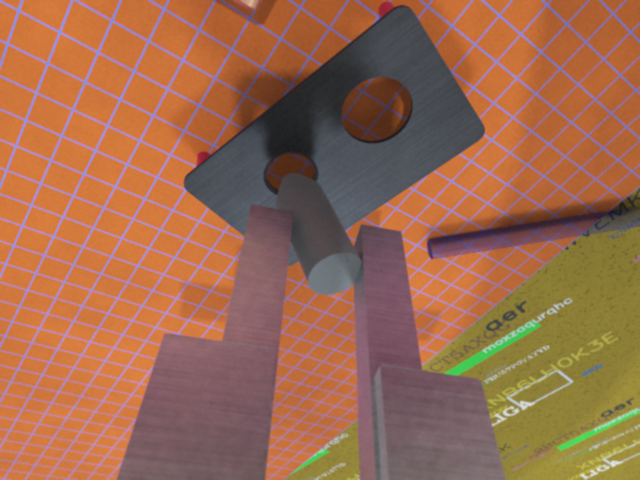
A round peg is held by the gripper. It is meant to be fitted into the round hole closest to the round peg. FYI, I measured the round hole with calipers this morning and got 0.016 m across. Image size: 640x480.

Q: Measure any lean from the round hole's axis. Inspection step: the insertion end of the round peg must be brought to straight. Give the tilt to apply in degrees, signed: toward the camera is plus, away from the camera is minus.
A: -2°
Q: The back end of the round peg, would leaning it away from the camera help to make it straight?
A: No
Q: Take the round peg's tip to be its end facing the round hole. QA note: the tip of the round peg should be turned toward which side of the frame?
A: Right
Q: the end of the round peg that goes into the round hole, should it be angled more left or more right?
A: right
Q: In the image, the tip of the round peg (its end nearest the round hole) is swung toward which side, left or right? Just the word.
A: left
